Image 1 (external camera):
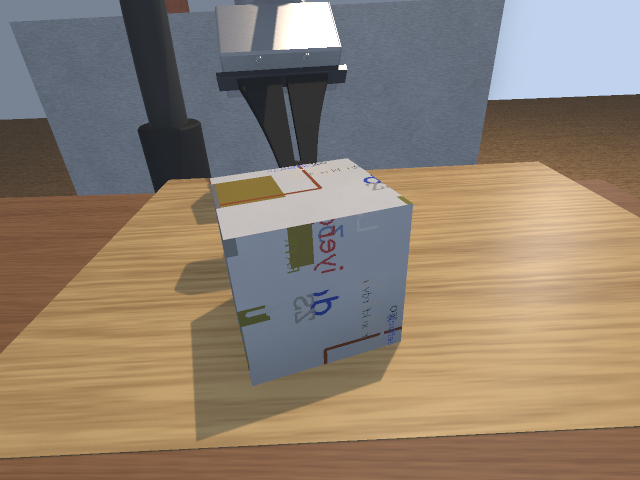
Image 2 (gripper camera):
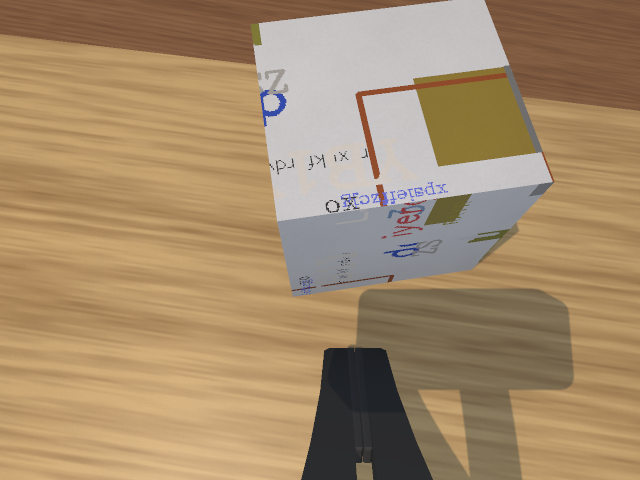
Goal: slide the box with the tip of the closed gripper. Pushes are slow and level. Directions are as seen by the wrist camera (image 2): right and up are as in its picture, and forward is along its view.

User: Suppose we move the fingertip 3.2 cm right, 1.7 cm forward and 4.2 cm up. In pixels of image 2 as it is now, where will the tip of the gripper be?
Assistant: (447, 212)

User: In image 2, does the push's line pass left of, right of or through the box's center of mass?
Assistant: Right of it

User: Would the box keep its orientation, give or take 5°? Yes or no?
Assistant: No

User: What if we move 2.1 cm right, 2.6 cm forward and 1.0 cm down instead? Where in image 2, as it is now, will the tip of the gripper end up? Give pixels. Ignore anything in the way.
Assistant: (409, 363)

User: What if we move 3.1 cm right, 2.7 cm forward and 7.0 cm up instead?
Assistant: (437, 135)

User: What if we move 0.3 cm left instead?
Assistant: (342, 353)

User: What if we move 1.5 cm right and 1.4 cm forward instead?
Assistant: (397, 343)

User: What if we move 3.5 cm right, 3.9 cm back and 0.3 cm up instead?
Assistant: (534, 382)
